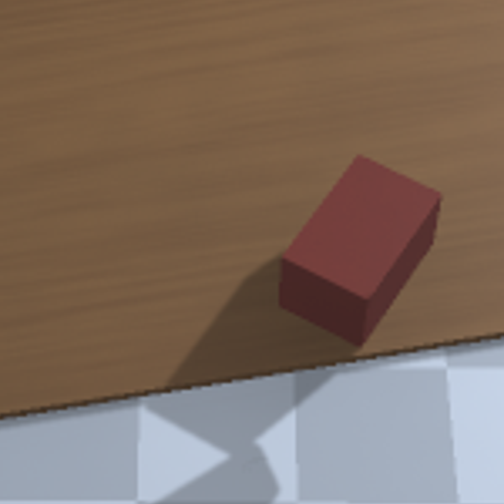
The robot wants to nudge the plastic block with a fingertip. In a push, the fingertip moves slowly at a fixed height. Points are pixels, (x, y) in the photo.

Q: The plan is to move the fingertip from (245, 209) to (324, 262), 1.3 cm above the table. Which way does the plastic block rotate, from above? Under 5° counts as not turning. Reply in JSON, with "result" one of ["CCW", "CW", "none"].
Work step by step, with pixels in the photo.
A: In the photo, it goes mostly right.
The center of mass is at (359, 250). Projected to the push's height, it's at (360, 242).
The push's line passes below the center of mass.
Pushing right, below the center of mass, turns it counterclockwise.
Answer: {"result": "CCW"}
